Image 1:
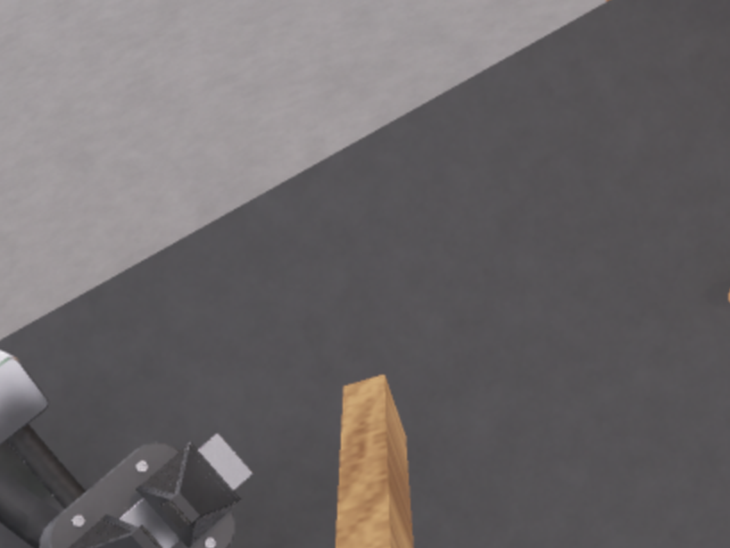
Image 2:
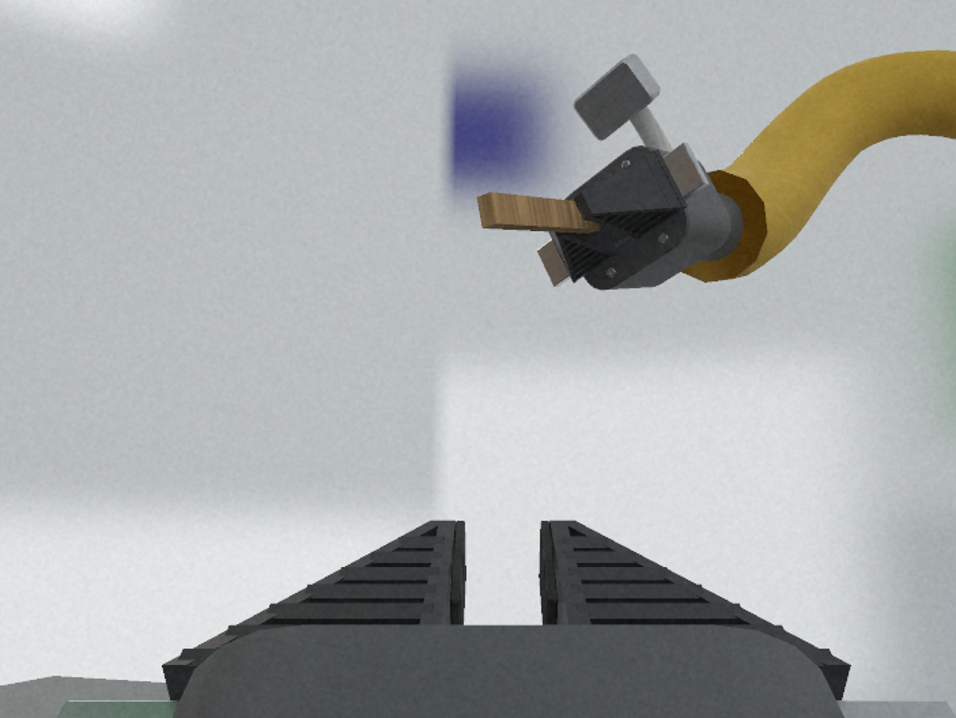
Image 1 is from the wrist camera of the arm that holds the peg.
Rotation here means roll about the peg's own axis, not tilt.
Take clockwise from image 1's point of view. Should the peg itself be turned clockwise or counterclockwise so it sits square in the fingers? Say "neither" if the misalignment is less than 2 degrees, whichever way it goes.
clockwise
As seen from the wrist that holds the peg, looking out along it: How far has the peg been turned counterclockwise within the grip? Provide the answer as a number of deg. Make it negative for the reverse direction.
17.8
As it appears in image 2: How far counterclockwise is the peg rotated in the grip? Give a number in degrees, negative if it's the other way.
-17.8
